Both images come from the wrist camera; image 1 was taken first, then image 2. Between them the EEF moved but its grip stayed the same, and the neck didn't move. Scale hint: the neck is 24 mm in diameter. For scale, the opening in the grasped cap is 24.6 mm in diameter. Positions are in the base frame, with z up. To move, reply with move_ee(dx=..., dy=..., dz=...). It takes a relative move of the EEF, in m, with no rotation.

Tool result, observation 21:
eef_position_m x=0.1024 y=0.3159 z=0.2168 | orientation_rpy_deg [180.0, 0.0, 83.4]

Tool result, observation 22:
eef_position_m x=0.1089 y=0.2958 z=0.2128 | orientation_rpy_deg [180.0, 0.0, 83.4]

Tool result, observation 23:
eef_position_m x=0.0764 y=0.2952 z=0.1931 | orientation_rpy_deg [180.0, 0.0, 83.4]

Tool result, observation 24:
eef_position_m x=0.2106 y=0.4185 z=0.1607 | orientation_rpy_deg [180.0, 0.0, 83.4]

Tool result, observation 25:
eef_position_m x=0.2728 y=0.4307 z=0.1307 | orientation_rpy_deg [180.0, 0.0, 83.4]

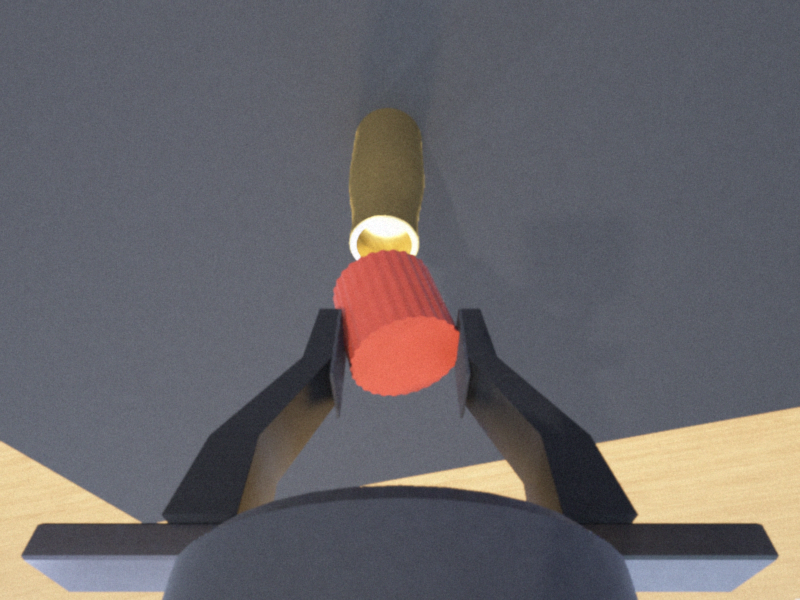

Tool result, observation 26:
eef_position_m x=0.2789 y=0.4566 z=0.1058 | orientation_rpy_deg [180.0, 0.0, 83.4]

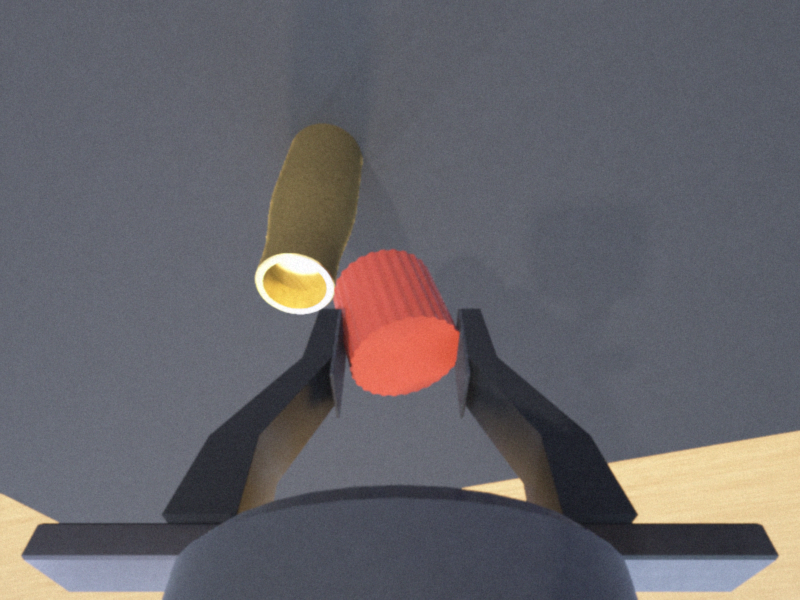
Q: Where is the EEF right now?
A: x=0.2789 y=0.4566 z=0.1058
